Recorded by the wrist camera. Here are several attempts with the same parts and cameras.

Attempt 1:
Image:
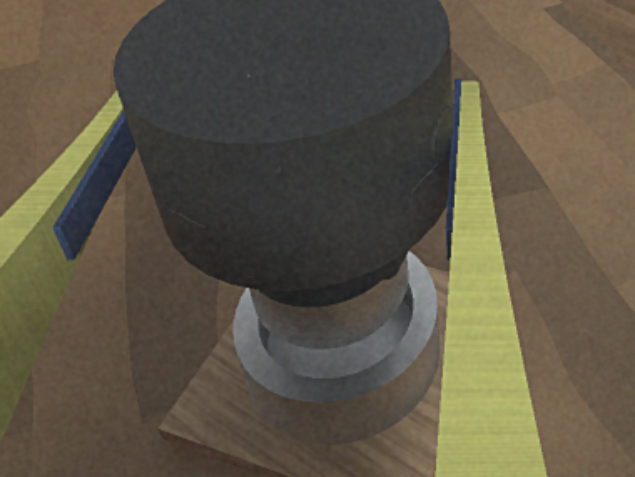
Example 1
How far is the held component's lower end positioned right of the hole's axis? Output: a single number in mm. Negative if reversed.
0.0
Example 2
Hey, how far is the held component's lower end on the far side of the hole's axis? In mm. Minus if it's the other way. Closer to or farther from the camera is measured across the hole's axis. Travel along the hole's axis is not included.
0.0

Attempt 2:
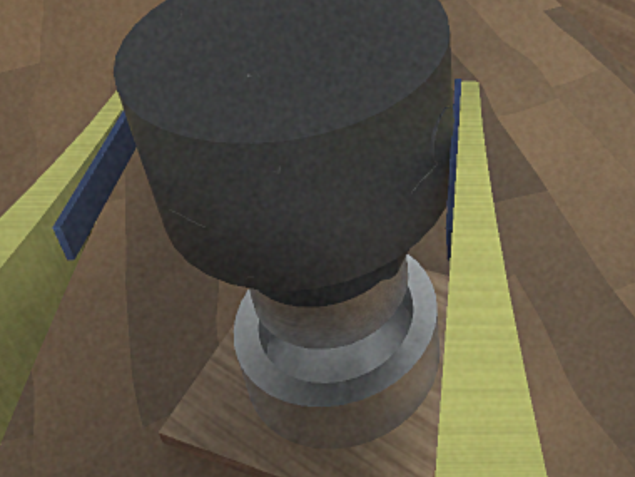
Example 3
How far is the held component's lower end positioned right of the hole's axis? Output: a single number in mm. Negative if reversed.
0.1
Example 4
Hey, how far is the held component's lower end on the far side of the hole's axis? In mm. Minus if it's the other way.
0.2

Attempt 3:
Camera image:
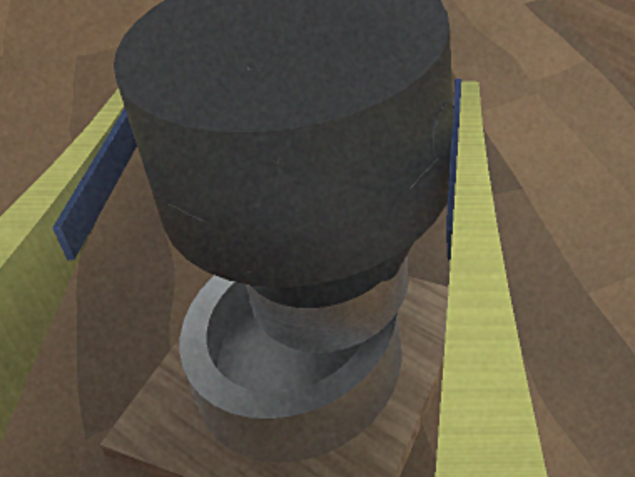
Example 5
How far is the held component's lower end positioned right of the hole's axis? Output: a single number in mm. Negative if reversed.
8.8
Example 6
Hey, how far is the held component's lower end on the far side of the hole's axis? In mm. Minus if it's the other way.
2.4

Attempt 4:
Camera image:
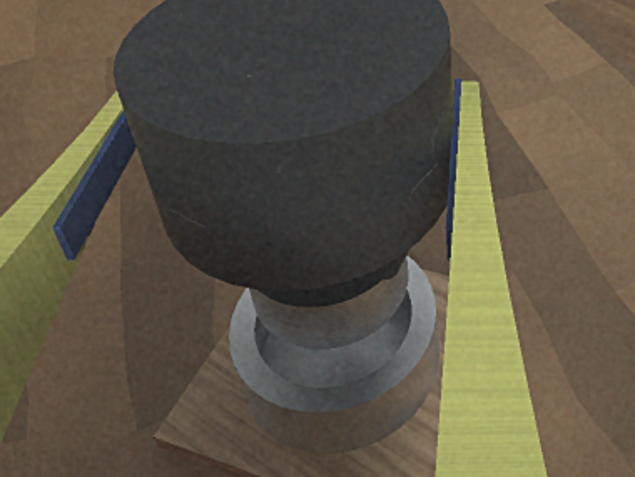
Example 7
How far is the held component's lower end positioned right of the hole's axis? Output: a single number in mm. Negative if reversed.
0.8
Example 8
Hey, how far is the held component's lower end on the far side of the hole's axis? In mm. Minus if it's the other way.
2.1

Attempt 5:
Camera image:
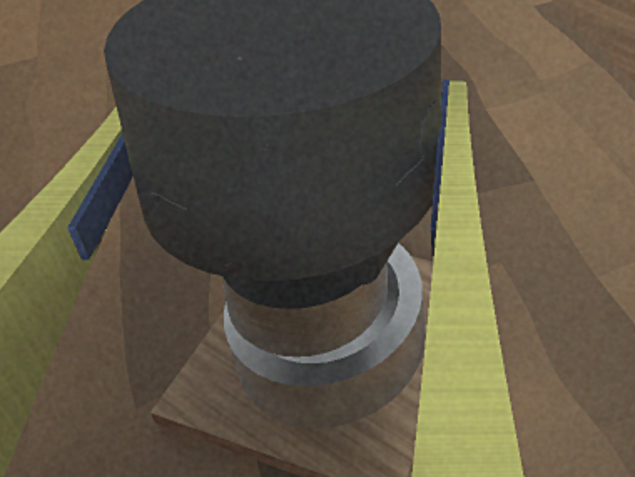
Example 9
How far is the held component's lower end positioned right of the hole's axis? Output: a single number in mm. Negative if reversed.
-2.8
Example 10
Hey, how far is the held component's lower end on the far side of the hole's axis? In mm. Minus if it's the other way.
-7.2

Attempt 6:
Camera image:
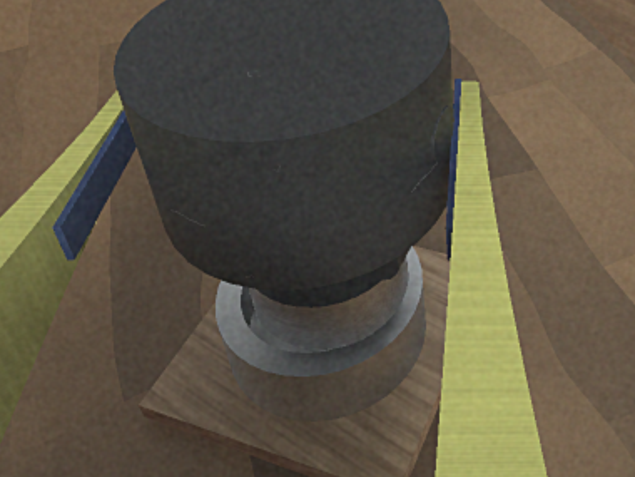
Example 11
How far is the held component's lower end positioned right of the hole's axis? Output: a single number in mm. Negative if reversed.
2.2
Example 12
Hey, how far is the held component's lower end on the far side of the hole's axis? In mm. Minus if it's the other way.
-2.5
